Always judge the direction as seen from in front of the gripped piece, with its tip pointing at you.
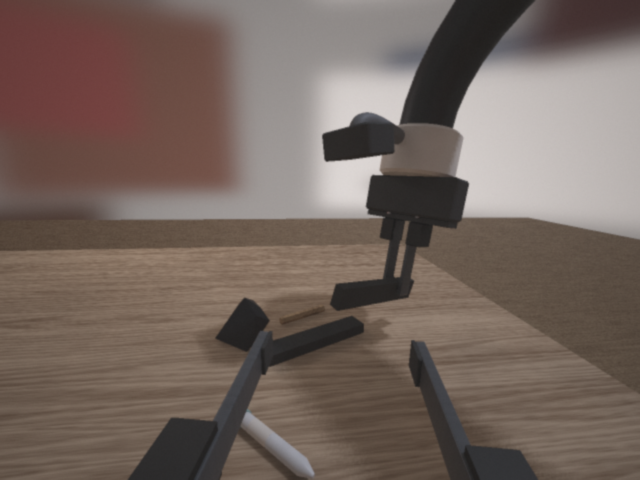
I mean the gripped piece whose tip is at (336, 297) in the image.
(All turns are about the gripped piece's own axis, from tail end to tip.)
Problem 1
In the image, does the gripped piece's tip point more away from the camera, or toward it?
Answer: toward
